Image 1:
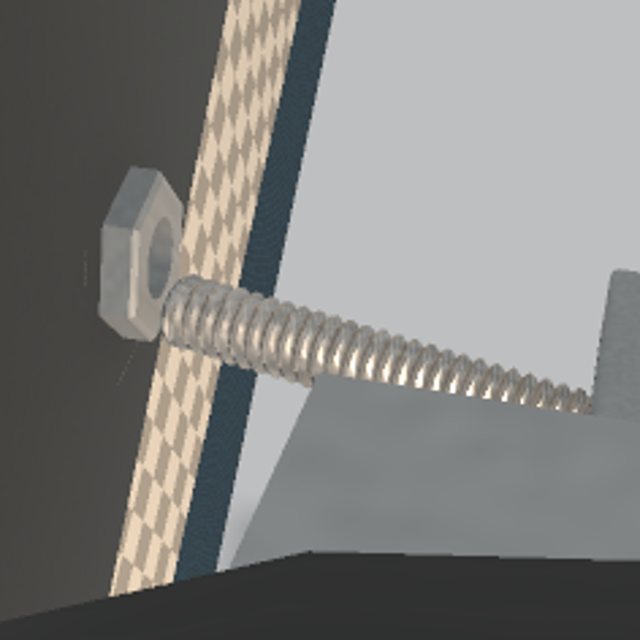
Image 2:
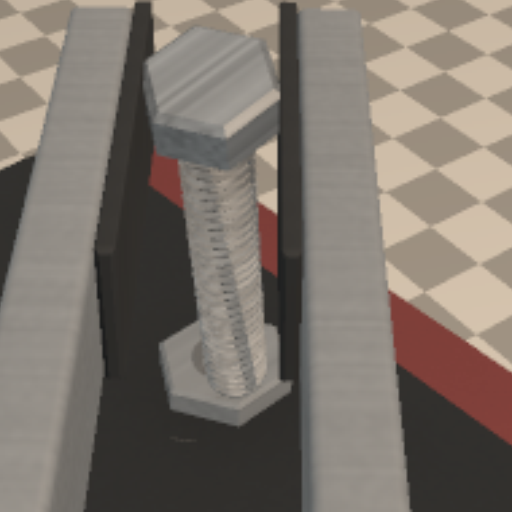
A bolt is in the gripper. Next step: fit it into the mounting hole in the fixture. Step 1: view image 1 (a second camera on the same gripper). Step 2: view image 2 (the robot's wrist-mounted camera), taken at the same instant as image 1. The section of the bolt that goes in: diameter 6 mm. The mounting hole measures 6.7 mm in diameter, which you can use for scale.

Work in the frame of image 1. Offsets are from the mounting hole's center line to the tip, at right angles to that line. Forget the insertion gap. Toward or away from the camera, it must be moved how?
Away from the camera
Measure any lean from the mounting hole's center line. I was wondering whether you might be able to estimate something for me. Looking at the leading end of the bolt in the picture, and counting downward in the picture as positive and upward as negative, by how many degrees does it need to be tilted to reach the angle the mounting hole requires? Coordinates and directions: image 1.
+8.0°
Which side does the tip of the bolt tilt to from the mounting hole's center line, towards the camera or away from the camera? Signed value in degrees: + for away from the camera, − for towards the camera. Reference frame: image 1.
16.2
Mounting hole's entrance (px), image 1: [160, 258]
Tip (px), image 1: [181, 309]
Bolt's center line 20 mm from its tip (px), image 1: [418, 381]
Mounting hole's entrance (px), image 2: [224, 355]
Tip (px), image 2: [235, 370]
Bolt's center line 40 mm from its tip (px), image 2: [212, 110]
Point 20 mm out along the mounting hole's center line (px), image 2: [222, 195]
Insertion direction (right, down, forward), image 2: [0.00, 0.85, 0.52]
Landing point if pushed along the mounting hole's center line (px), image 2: [236, 393]
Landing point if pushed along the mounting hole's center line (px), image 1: [141, 304]
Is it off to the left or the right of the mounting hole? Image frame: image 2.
right
